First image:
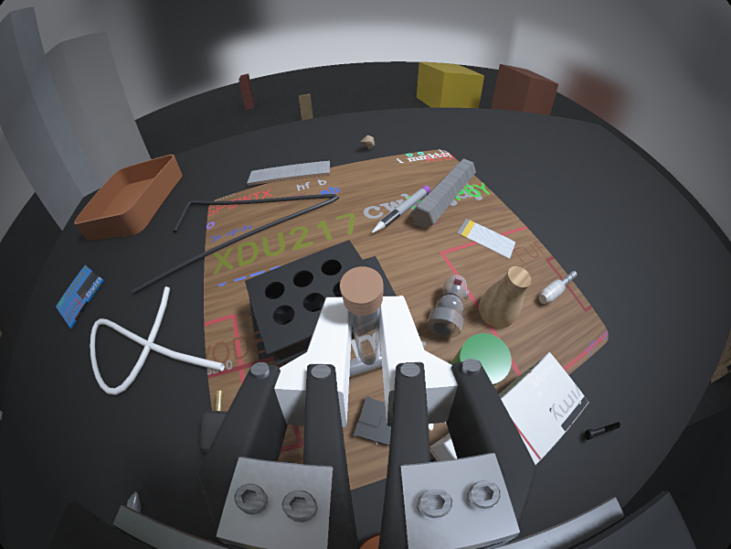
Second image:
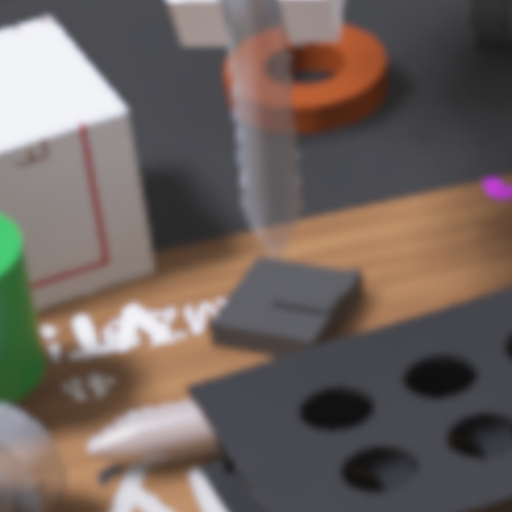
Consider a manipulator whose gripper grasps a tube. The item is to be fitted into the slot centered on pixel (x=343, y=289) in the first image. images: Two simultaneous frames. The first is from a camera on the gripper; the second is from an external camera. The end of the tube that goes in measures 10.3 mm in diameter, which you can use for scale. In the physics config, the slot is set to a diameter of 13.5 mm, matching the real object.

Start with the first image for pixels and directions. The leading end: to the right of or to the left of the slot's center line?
right

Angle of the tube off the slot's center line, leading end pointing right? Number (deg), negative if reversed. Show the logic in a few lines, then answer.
Leading end at (369, 360)
50 mm back along its center line: (365, 320)
If it were straight, that would be at (370, 312)
The difference has a component of 5.5 px left
At about 2.78 px/mm, that's 5.5 / 2.78 = 2.0 mm
Its top leans asin(2.0 / 50) = 2° that way, so its leading end points right
Final answer: +2

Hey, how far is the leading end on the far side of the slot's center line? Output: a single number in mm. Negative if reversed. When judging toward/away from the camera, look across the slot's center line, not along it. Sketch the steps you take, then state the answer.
The first image: leading end at (369, 360), slot at (343, 289)
The second image: leading end at (277, 254), slot at (337, 408)
Let g be the gap along the axis, d the offset away from the first image's camera, and s the offset to the right in the first image
s ≈ 11.0 mm
In the first image it looks -38.2 mm out along the axis: 0.57 g + 0.82 d - 0.05 s = -38.2
In the second image it looks 29.4 mm out along the axis: 0.81 g - 0.58 d + 0.05 s = 29.4
Solving: g = 1.8 mm, d = -47.2 mm
Final answer: -47.2

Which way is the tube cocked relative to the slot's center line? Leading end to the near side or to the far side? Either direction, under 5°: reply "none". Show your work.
If it were straight, the tube would be seen about 20° from end-on
It's seen about 17° from end-on
Its top leans 20 - 17 = 3° to the near side, so its leading end points to the far side
Final answer: none
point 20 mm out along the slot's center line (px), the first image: (341, 268)
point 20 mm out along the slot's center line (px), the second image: (324, 314)
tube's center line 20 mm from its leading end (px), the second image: (268, 158)
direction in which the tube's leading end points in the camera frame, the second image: [0.00, 0.77, 0.63]
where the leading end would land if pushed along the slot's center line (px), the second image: (278, 261)
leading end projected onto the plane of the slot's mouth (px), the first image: (369, 361)

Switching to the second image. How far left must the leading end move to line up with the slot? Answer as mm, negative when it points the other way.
-6.9

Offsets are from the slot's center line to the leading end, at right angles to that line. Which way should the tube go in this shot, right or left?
It should go right.
